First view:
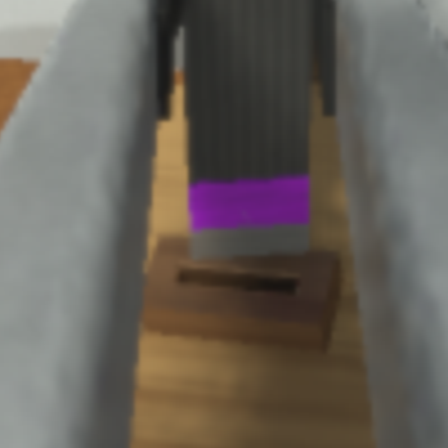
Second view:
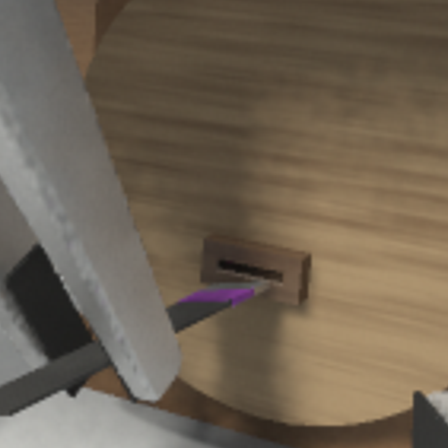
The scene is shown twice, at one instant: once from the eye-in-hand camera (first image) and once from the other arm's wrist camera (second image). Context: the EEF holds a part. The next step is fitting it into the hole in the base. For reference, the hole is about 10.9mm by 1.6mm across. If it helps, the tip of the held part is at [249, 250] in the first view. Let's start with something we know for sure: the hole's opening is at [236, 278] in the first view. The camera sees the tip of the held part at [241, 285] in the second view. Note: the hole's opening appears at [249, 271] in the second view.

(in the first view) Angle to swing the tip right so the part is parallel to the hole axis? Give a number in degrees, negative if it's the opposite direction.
10
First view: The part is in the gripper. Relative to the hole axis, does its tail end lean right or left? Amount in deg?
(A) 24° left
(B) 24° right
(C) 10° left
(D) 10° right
D
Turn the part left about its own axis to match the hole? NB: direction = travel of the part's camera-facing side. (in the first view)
yes
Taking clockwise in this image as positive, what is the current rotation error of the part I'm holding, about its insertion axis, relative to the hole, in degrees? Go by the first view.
-17°
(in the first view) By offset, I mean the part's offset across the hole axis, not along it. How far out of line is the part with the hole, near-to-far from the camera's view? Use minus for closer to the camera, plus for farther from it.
+1.6 mm
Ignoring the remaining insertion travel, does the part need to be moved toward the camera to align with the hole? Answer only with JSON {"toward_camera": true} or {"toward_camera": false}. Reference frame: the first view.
{"toward_camera": true}
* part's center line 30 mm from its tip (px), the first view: [245, 10]
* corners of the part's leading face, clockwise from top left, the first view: [191, 248], [307, 241], [308, 251], [191, 259]
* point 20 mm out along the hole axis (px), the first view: [190, 130]
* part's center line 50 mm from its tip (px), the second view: [19, 393]
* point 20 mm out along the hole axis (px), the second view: [193, 306]
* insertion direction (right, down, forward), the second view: [0.49, -0.22, 0.84]
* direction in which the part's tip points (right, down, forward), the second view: [0.63, -0.23, 0.74]
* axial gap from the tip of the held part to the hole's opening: 1.0 mm
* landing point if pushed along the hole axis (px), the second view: [243, 284]
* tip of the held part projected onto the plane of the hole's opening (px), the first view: [251, 257]
